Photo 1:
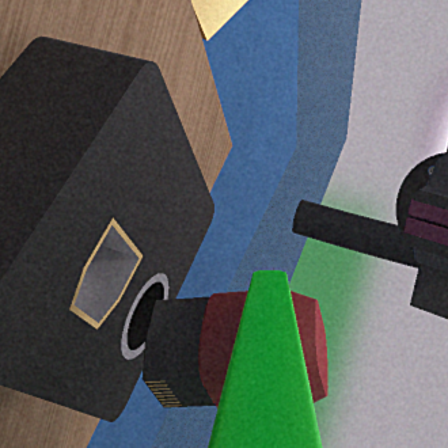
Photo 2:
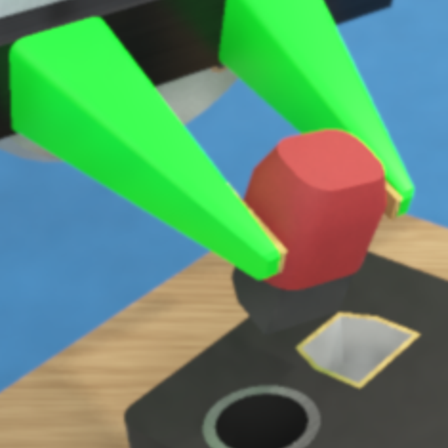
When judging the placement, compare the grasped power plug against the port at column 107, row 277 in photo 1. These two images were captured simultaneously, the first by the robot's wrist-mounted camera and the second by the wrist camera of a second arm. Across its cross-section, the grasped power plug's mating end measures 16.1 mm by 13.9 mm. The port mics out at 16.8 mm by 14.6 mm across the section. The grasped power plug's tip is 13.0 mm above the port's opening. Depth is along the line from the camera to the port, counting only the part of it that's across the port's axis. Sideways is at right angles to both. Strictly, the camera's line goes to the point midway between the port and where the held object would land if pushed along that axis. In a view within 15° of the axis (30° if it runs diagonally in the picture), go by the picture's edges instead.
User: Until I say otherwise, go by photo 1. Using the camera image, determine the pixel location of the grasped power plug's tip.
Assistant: (160,356)
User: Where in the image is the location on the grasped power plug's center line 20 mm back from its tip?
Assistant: (263,350)
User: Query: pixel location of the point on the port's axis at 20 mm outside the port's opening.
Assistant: (201,311)
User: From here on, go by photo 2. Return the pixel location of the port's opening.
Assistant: (353,345)
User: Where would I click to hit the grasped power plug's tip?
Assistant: (279,296)
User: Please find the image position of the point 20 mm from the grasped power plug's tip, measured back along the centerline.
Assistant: (312,210)
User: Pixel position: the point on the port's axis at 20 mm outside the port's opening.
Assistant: (349,252)
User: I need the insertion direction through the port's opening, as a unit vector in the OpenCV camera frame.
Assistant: [0.01, 0.83, 0.56]
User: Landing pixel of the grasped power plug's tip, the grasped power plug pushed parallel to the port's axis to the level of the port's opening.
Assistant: (284,356)
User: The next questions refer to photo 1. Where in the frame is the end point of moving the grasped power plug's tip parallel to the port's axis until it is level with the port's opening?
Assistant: (102,333)
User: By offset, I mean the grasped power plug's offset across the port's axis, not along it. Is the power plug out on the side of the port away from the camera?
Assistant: Yes
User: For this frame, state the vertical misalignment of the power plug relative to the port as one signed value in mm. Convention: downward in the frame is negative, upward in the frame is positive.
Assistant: -9.6 mm
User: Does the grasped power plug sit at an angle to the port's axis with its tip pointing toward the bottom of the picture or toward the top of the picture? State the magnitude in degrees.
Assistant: 21° down
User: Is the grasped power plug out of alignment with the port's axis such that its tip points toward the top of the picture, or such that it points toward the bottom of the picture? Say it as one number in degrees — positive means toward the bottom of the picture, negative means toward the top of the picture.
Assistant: +21
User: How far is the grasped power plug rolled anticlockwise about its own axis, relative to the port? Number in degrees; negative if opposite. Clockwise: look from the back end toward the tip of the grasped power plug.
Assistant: -14
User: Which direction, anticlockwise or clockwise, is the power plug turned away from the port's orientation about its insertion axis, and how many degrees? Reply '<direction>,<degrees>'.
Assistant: clockwise,14
